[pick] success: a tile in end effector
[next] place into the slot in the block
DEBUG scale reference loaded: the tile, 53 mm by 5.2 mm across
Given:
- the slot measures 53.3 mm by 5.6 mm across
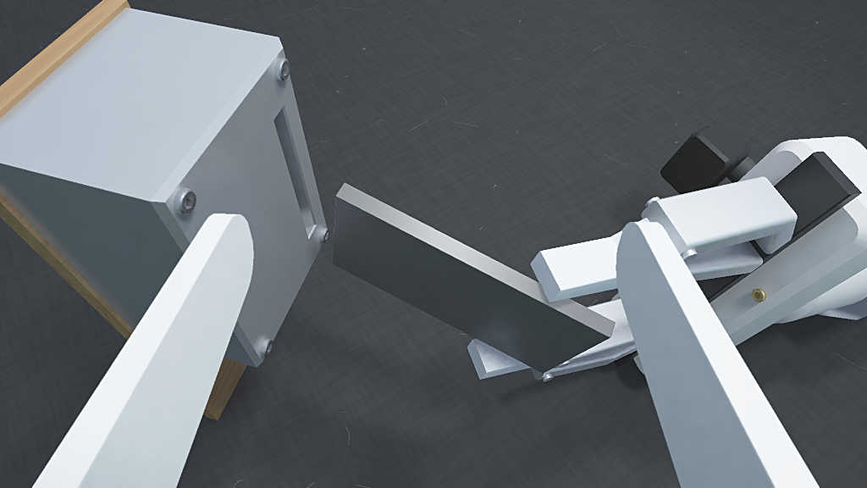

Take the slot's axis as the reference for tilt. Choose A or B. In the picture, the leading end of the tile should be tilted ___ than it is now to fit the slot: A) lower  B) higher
A

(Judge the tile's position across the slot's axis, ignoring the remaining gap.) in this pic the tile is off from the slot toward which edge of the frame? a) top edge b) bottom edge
b

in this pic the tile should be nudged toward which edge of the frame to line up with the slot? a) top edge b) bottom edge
a

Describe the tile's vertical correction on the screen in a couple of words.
Move it up

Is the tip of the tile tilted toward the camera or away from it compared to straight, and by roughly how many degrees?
Toward the camera, 7°

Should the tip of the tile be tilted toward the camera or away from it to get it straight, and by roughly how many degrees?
Away from the camera, 7°

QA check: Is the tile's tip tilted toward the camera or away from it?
The tip is tilted 7° toward the camera.

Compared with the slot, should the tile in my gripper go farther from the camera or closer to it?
It should go closer to the camera.

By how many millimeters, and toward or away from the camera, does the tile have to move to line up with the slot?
15 mm toward the camera.

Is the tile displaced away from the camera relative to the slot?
Yes
